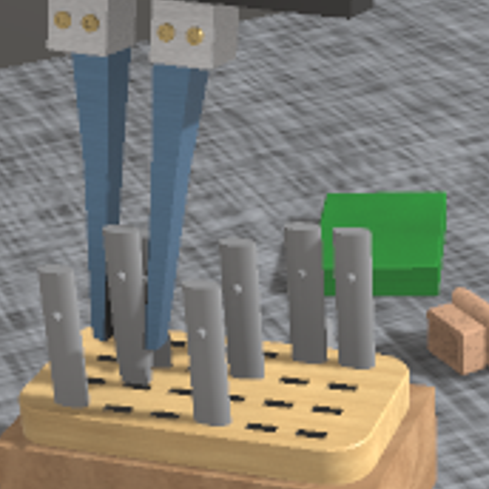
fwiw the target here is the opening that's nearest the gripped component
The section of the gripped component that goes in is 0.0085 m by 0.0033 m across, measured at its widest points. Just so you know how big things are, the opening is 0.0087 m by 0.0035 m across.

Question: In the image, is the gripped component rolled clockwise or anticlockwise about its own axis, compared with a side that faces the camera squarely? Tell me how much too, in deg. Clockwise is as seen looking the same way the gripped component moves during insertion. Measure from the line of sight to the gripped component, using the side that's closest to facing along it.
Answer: Unclear from this view: probably between 41 degrees clockwise and 4 degrees anticlockwise. A closer look or another angle would help.
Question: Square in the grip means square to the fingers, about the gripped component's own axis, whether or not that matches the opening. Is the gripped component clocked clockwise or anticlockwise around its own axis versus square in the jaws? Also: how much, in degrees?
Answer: Hard to tell from this view: somewhere between 14 degrees clockwise and 31 degrees anticlockwise. I'd look again from closer, or from another side.
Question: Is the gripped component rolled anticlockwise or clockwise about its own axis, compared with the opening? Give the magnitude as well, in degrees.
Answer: Unclear from this view: somewhere between 40 degrees clockwise and 5 degrees anticlockwise. I'd look again from closer, or from another side.
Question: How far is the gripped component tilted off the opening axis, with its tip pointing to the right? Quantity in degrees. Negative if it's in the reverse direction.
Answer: 0
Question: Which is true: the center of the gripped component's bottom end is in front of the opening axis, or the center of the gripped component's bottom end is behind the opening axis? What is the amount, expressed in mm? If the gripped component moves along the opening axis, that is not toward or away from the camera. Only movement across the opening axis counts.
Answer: in front, 0.1 mm
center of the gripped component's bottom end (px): (136, 380)
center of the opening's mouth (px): (137, 386)
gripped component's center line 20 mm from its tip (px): (130, 318)
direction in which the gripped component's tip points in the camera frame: [0.08, 0.85, 0.52]
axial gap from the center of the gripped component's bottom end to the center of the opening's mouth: 1.7 mm
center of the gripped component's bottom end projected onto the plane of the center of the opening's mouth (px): (137, 386)
